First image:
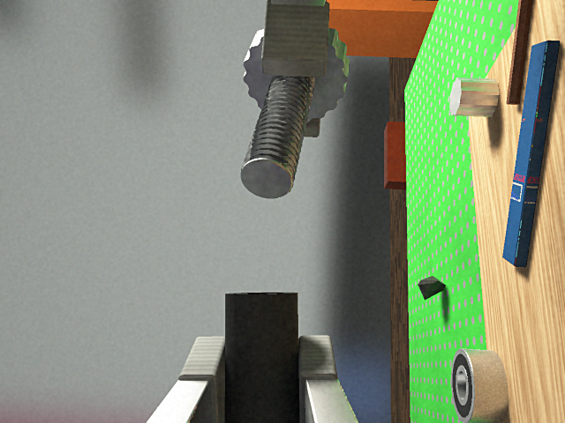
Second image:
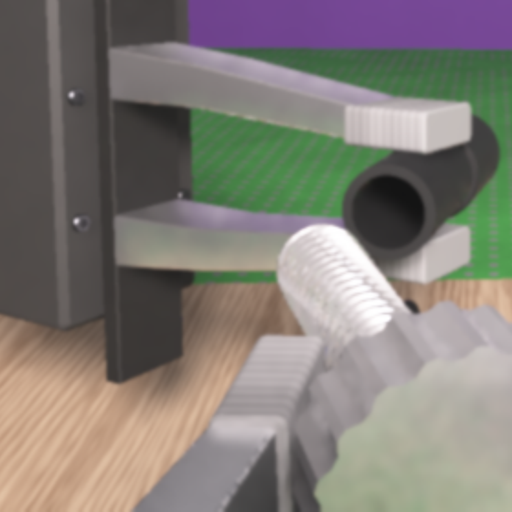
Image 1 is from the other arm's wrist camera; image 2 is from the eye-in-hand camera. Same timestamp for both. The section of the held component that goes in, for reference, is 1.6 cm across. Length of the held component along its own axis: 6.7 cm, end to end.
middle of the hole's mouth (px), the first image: [261, 293]
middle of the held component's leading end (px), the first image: [266, 180]
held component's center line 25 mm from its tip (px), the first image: [280, 128]
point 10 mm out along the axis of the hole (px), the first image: [261, 258]
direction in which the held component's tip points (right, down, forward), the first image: [-0.16, 0.72, -0.67]
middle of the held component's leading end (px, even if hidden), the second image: [317, 262]
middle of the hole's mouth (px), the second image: [388, 212]
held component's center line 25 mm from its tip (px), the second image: [359, 327]
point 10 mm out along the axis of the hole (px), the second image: [374, 223]
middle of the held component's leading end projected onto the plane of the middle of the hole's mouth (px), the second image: [370, 220]
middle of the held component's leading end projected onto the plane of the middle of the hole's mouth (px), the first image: [267, 293]
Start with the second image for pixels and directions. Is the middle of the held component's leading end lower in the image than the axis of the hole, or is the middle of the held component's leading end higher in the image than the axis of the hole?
lower
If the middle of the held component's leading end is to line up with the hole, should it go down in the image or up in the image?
up
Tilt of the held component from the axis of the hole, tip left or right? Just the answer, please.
left
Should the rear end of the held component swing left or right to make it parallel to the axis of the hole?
left
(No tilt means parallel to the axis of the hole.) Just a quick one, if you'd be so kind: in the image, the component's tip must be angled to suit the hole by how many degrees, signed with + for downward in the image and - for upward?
+9.4°
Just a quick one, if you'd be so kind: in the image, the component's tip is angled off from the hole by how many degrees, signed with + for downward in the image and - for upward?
-9.4°
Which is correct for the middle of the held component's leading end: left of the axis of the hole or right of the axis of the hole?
left
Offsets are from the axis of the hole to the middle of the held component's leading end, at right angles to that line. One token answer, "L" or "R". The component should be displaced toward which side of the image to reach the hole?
R
